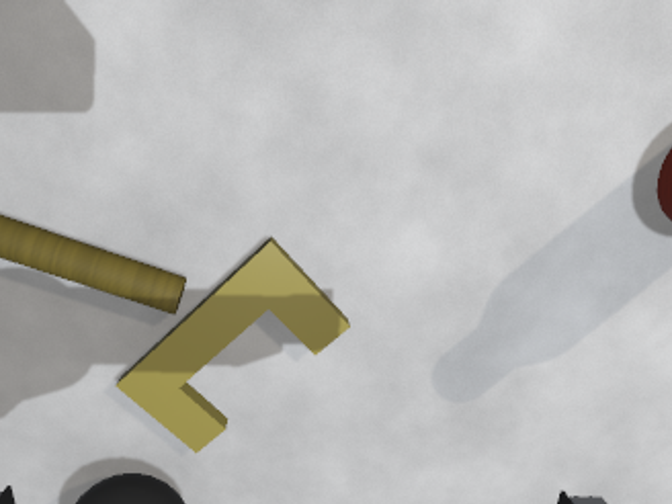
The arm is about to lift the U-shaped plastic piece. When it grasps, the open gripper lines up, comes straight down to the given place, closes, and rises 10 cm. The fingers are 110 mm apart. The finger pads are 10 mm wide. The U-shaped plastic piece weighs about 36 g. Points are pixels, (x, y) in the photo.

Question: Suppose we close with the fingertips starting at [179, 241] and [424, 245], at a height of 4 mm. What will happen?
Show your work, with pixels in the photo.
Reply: Way in: clear.
The fingers overlap it by 7 mm from their tips.
They only catch its edge, so the first finger pushes it aside.
Answer: A finger catches its edge, and pushes it aside.
